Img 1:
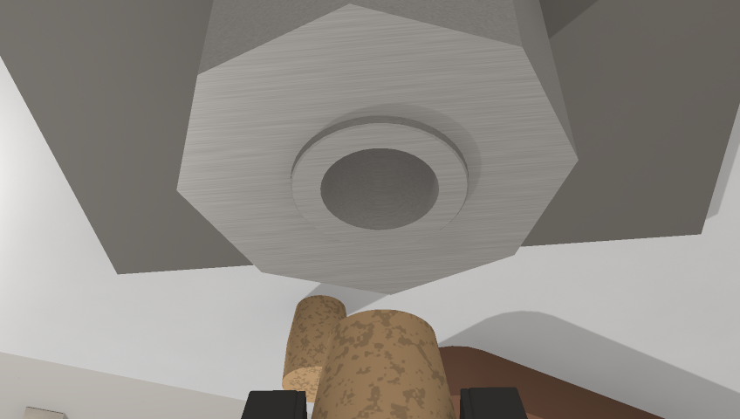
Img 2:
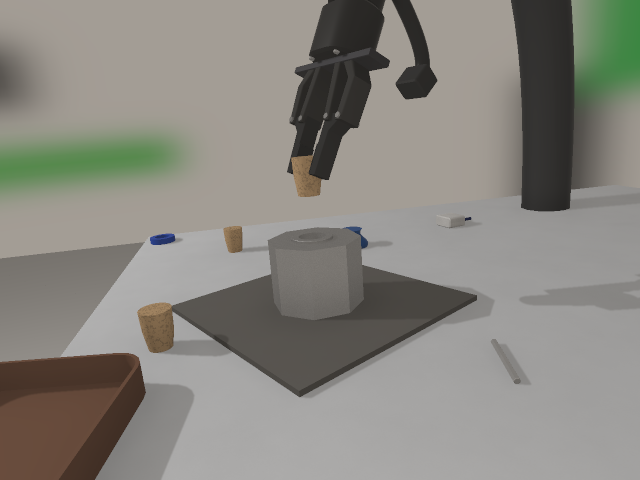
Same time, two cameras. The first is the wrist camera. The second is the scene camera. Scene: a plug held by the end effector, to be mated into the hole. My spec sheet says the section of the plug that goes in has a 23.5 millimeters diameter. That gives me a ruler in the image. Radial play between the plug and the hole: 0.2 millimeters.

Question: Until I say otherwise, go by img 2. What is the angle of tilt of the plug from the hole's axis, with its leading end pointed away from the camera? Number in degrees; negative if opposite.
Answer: 0
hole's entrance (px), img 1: (379, 191)
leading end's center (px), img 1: (382, 340)
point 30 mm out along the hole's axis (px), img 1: (381, 313)
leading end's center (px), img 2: (309, 195)
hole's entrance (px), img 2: (312, 235)
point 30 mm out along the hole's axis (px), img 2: (309, 201)
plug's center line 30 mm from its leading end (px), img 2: (306, 159)
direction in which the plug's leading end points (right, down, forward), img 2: [0.07, 0.97, 0.25]
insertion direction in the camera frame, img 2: [0.07, 0.97, 0.25]
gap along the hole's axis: 35.7 mm
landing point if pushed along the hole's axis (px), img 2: (312, 235)
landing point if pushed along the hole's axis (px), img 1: (379, 190)

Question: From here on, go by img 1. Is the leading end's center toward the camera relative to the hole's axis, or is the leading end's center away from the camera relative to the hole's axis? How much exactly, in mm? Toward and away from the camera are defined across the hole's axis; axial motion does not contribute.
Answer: toward, 0.1 mm
